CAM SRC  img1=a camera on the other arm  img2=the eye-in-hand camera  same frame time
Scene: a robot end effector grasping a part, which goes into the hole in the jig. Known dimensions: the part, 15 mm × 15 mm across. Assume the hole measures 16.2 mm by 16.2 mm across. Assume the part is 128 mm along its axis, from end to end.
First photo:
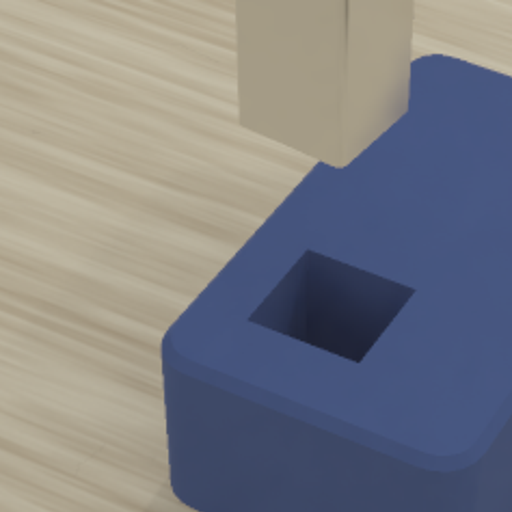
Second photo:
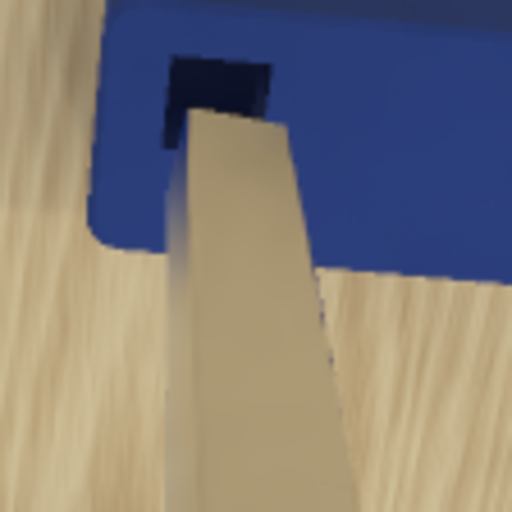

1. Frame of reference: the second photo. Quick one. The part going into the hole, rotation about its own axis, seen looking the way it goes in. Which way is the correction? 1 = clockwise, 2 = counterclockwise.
2

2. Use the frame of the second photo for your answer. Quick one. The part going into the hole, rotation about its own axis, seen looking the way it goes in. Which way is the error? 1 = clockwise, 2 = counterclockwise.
1

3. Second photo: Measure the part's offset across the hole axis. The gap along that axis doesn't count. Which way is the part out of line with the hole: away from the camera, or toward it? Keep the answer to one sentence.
It is out of line toward the camera.

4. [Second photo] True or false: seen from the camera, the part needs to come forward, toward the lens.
False

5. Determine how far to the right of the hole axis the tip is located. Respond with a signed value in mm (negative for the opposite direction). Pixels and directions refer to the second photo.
0.9
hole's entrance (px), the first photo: [332, 304]
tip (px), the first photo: [324, 115]
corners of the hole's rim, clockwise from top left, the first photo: [307, 249], [416, 289], [359, 363], [246, 320]
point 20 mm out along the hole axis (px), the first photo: [335, 177]
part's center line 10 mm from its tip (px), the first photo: [325, 40]
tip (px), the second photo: [227, 163]
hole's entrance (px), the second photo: [216, 107]
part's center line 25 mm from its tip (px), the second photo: [233, 239]
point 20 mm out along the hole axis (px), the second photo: [219, 155]
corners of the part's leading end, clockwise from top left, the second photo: [186, 106], [290, 126], [265, 219], [165, 200]
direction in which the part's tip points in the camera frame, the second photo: [0.01, -0.45, 0.89]
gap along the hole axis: 27.8 mm
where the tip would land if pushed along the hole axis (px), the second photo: [221, 95]
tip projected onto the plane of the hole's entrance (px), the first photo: [320, 297]
